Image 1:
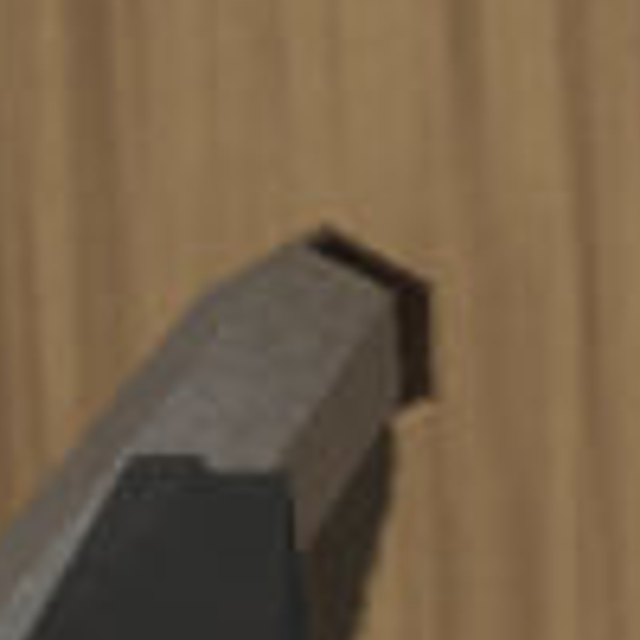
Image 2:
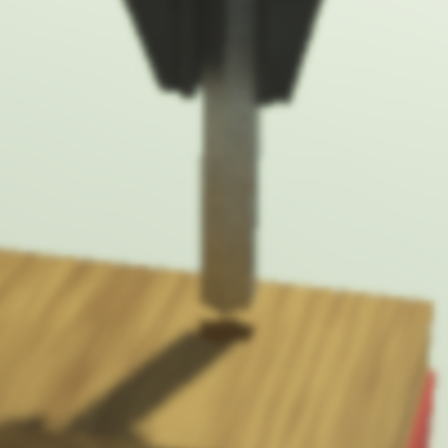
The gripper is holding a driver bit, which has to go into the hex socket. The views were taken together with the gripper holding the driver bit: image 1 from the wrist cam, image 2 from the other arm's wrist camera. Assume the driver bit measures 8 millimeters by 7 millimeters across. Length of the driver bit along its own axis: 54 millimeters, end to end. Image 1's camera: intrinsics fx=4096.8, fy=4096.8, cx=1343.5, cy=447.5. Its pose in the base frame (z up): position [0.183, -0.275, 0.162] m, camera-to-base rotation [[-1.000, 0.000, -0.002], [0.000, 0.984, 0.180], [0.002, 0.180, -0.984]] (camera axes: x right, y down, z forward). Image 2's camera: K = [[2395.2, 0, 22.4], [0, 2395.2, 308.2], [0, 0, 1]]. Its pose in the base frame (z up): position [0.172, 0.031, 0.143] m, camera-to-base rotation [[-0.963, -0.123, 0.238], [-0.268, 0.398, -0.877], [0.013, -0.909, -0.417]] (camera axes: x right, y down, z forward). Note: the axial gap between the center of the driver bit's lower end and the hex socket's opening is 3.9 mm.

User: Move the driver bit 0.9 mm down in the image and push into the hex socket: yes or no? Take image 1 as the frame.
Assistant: No. Tilt the driver bit's rear end 10° up in the image, pivoting on its tip. Then make that move, and slide it straight in.
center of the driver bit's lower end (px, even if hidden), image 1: (304, 340)
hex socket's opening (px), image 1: (330, 347)
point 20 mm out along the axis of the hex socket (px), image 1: (182, 442)
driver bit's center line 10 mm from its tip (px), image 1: (237, 434)
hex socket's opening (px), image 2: (224, 330)
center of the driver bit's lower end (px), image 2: (227, 300)
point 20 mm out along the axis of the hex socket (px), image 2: (231, 188)
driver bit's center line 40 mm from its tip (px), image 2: (233, 27)
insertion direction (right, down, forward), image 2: [-0.01, 0.91, 0.42]
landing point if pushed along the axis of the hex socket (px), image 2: (225, 327)
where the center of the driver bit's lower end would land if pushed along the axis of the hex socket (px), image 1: (330, 324)
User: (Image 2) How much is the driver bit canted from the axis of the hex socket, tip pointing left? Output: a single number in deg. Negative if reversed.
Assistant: -1
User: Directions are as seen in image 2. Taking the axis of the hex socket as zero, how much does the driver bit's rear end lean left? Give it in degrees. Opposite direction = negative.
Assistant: 1
